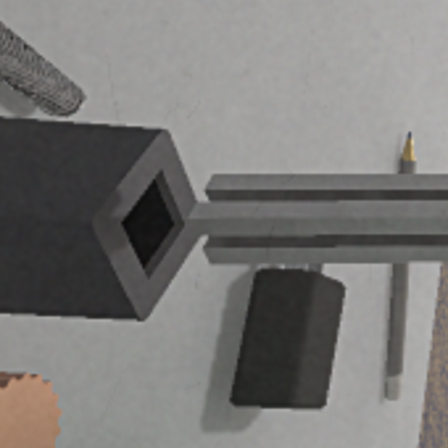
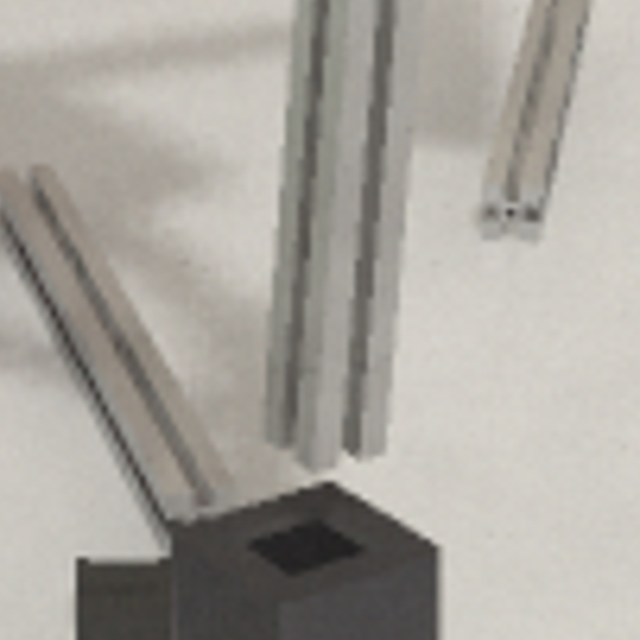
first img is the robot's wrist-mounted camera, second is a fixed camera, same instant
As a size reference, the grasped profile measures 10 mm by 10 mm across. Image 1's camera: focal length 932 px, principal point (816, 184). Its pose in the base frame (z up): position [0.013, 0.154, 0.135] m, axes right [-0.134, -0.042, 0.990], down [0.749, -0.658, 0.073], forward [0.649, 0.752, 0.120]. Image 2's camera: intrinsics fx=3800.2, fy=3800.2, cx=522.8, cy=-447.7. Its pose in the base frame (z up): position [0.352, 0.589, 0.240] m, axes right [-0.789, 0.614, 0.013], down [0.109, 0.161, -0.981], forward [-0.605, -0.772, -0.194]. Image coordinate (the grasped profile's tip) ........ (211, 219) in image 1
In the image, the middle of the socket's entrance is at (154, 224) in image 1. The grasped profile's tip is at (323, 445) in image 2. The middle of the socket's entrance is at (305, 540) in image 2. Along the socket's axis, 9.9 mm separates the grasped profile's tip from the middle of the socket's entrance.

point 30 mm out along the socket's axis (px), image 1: (354, 236)
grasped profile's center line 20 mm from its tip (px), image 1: (348, 218)
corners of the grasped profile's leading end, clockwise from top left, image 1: (213, 174), (233, 220), (210, 265), (187, 218)
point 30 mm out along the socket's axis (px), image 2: (306, 286)
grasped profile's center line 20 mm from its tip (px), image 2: (336, 279)
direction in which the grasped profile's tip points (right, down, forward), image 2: [-0.09, 0.97, 0.22]
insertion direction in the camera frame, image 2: [-0.01, 0.98, 0.19]
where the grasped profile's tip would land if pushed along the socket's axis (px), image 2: (323, 528)
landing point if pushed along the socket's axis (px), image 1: (143, 215)

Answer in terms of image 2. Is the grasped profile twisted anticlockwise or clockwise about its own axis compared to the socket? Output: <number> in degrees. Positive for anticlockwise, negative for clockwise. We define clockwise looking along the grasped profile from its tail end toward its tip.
0

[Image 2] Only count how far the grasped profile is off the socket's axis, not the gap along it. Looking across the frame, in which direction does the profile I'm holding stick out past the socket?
To the right.

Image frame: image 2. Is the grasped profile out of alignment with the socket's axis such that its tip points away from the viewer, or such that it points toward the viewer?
away

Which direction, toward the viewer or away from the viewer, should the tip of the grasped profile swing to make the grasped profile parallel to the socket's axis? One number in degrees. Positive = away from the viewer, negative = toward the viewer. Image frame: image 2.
-2

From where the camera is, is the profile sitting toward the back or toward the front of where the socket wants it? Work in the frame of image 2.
back

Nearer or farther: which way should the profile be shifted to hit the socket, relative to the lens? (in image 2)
Nearer

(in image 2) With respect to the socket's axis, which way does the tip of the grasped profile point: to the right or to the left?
left

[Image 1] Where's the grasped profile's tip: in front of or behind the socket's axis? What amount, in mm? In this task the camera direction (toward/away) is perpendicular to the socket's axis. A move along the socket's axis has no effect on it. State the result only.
3 mm in front

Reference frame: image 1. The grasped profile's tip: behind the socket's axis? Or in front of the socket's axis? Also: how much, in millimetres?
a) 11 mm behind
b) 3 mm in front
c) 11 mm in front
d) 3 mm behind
b
